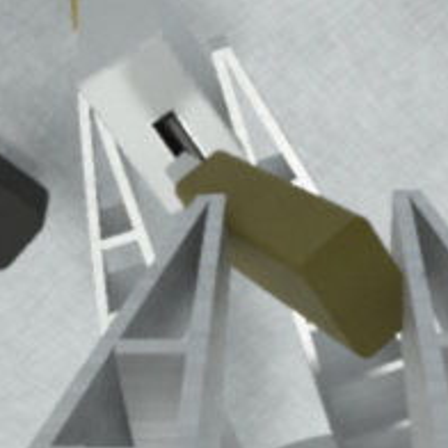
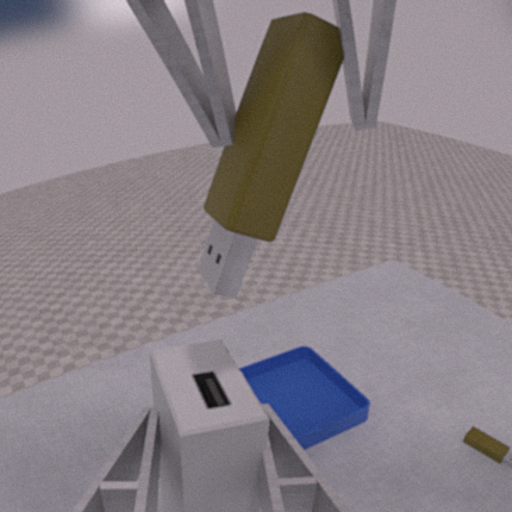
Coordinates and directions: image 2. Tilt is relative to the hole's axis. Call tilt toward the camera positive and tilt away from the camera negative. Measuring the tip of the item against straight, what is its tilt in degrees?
+8°

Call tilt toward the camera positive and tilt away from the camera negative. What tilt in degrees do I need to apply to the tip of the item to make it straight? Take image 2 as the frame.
-8°

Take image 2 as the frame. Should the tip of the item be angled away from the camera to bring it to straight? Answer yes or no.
yes

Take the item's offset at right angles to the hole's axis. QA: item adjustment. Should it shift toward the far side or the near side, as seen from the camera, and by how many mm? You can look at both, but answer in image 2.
Near side, 2.1 mm

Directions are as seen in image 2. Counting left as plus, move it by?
0.6 mm

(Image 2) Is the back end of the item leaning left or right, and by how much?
Right, 18°
